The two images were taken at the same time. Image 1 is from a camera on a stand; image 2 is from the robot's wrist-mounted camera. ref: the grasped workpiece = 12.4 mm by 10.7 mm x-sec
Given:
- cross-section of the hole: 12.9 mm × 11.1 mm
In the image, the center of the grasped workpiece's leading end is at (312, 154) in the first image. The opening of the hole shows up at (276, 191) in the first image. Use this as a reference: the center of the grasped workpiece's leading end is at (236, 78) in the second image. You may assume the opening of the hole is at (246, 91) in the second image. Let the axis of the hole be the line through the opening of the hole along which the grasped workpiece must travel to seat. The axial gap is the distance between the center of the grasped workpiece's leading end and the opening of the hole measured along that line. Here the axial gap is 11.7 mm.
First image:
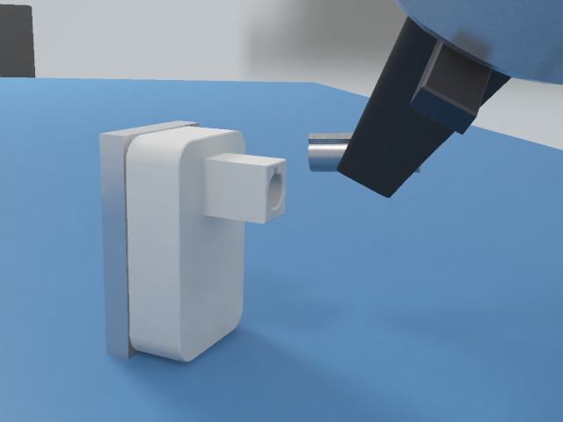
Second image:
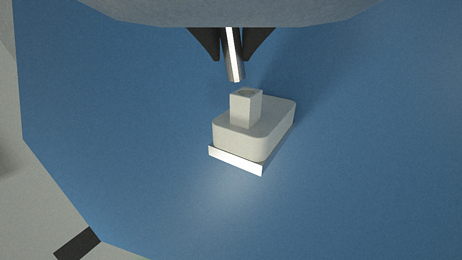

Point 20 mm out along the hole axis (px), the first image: (335, 198)
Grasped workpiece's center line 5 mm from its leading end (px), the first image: (328, 154)
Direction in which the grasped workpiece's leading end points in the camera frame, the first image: [-0.96, -0.02, 0.29]
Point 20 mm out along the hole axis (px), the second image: (247, 60)
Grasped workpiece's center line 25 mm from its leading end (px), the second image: (229, 31)
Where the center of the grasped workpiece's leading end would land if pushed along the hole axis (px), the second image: (236, 97)
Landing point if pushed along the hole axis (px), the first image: (277, 150)
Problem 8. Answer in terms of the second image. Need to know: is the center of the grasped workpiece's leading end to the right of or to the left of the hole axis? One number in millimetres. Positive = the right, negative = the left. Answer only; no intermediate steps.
-6.4
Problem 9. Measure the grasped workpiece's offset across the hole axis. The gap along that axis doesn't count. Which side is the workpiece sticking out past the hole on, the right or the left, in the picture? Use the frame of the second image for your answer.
left
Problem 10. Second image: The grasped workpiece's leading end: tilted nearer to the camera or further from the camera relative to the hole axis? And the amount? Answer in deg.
Nearer, 0.4°
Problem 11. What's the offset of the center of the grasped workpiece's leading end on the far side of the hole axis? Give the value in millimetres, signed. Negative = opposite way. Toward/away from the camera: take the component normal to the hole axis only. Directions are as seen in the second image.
-11.1
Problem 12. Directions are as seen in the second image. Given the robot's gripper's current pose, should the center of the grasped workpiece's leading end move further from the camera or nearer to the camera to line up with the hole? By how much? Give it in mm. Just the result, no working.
Further, 11.1 mm
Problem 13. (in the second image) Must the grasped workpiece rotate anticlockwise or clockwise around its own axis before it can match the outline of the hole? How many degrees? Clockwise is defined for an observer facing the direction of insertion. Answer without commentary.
Clockwise, 32.1°
